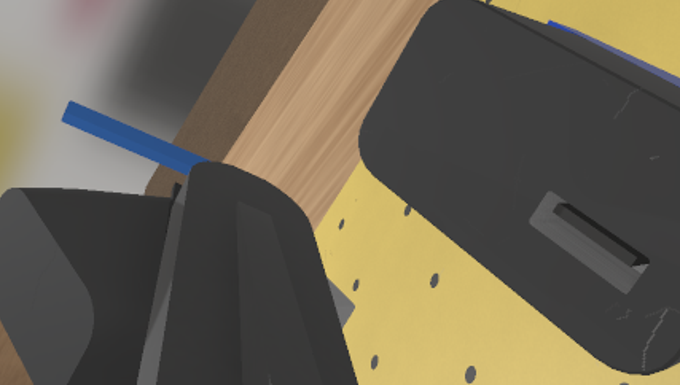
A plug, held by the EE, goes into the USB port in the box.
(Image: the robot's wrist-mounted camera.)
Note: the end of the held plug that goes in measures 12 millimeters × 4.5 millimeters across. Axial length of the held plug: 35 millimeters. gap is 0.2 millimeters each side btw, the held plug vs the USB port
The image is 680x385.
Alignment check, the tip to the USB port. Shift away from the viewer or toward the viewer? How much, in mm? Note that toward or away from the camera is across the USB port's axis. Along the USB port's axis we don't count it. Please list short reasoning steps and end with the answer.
Tip at (306, 282), USB port at (586, 240)
Gap along the axis ≈ 29.5 mm
Pushed straight in, it lands at (444, 265)
Its miss has a component of 144.5 px away from the viewer
Scale that way ≈ 8.03 px/mm
Offset = 144.5 / 8.03 = 18.0 mm
Final answer: toward, 18.0 mm
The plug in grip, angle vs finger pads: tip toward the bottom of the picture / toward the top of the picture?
down
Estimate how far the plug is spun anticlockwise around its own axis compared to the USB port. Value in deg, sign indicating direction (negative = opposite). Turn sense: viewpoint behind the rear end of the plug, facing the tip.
+1
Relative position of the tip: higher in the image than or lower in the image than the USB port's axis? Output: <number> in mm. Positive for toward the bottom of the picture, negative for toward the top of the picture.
+0.9
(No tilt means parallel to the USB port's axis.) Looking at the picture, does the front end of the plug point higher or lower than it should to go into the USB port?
lower
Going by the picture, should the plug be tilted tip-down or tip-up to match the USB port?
tip-up
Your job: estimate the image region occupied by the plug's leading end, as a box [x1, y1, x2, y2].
[260, 228, 357, 342]
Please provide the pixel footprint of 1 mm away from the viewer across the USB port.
9.1
